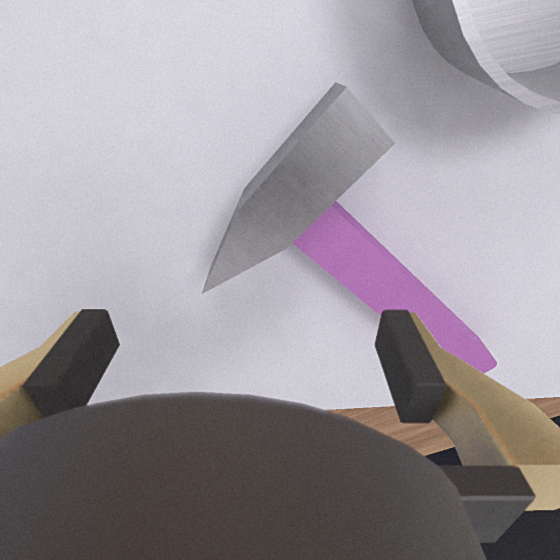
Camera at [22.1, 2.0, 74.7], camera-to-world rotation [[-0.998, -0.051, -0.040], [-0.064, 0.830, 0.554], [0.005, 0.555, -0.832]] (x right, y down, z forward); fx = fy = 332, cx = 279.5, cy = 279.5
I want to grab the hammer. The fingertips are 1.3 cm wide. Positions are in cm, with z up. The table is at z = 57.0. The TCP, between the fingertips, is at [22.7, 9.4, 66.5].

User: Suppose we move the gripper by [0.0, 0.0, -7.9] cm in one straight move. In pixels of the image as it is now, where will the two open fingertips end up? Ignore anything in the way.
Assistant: [176, 226] and [340, 227]

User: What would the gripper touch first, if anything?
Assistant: The hammer

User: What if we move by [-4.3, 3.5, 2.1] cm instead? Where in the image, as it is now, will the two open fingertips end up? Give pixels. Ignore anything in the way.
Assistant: [241, 452] and [493, 452]
